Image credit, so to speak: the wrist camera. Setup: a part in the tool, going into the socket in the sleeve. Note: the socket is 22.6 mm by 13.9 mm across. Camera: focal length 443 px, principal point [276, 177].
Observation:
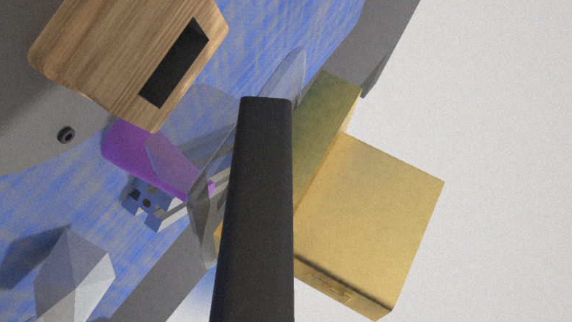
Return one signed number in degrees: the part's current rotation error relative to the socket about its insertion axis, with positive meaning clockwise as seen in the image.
25
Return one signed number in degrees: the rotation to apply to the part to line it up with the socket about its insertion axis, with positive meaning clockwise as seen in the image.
-25
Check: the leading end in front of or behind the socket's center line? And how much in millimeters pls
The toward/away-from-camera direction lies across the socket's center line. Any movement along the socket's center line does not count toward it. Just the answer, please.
in front, 1.7 mm
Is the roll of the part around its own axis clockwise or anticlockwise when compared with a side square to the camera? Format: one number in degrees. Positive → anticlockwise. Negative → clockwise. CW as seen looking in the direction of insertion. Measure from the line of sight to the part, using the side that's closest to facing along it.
-26
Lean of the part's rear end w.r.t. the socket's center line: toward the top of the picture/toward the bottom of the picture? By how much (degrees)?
up, 8°
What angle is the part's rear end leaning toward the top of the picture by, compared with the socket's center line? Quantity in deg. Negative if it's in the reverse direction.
8
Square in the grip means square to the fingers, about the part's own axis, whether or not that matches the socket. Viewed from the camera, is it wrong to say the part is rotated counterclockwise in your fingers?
Yes
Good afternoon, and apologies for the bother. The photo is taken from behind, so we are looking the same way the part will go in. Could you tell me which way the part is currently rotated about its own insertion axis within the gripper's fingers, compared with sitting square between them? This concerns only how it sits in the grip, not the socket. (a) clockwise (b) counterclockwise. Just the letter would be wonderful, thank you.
a
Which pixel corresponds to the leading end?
[172, 126]
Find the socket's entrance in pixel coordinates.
[175, 65]
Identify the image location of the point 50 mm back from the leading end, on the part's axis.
[358, 223]
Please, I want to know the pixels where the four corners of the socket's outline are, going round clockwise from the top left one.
[193, 16], [209, 40], [159, 109], [137, 94]
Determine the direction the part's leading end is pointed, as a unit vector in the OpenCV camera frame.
[-0.88, -0.46, 0.16]
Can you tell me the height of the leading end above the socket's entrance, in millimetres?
9.4 mm
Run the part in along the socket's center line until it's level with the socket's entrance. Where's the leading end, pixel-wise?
[143, 105]
